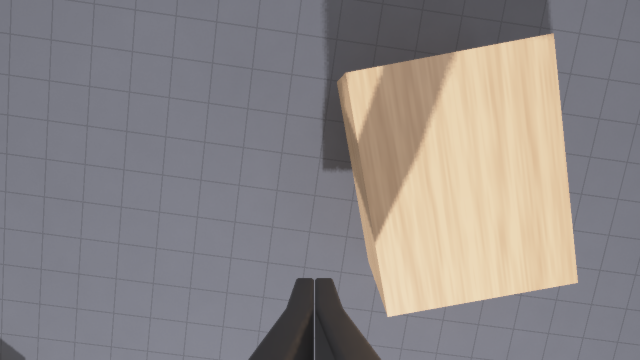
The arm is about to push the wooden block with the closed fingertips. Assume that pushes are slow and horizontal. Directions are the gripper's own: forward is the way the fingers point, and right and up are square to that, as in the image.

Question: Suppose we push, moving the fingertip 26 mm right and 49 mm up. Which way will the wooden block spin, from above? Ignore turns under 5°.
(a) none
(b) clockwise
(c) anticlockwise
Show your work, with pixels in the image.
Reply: The push goes from [314, 310] to [399, 159].
In the image, it goes mostly up.
The center of mass is at [442, 170]. Projected to the push's height, it's at [462, 179].
The push's line passes left of the center of mass.
Pushing up, left of the center of mass, turns it clockwise.
Answer: b
